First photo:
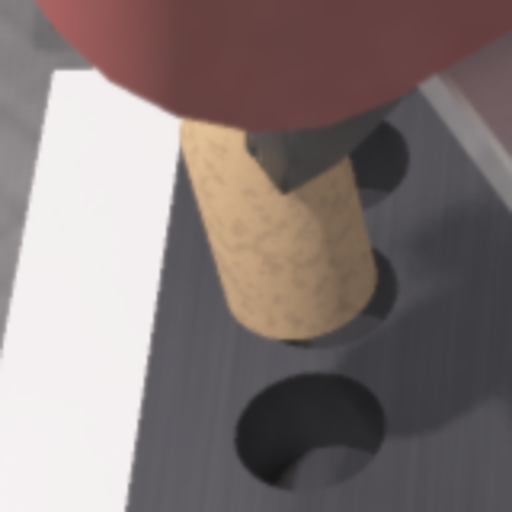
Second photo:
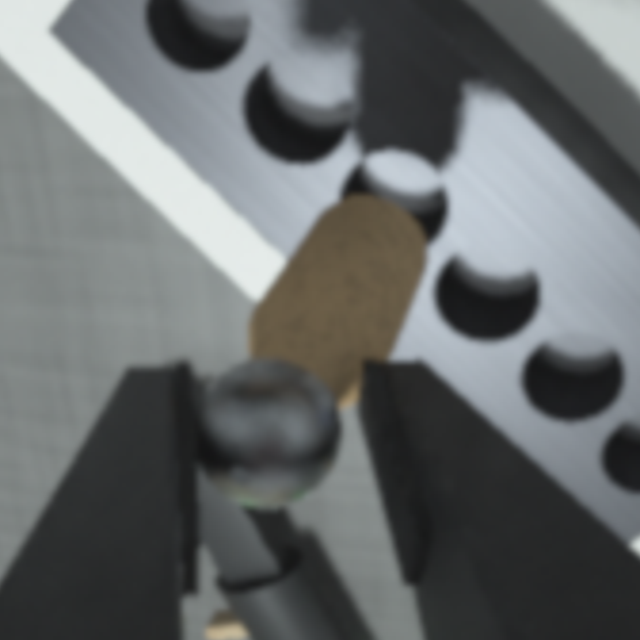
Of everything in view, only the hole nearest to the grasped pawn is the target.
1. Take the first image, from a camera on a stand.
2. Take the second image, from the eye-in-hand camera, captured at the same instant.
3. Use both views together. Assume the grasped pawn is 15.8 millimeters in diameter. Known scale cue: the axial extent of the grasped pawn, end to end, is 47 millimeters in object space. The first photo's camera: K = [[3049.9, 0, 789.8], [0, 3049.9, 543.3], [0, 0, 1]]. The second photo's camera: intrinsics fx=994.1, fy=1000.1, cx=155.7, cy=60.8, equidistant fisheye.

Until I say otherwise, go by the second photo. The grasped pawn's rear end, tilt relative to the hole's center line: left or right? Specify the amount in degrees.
left, 2 degrees
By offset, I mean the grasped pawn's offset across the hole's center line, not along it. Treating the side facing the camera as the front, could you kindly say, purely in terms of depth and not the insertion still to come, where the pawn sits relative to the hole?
In front of it
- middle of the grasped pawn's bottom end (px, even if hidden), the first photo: (302, 286)
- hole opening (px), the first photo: (310, 430)
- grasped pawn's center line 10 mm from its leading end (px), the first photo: (284, 220)
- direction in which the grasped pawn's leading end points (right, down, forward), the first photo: [0.06, 0.61, 0.79]
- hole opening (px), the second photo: (393, 205)
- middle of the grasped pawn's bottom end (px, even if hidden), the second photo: (368, 251)
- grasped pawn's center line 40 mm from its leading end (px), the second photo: (268, 430)
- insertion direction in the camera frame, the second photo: [0.38, -0.26, 0.89]
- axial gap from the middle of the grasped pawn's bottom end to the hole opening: 22.3 mm
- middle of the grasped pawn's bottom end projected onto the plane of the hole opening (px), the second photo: (396, 186)
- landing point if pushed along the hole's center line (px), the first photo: (333, 417)
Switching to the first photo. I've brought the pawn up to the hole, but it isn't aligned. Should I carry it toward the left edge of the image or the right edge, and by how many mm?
The left edge, 2.9 mm
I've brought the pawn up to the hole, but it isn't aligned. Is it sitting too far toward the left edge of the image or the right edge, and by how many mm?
The right edge, 2.9 mm
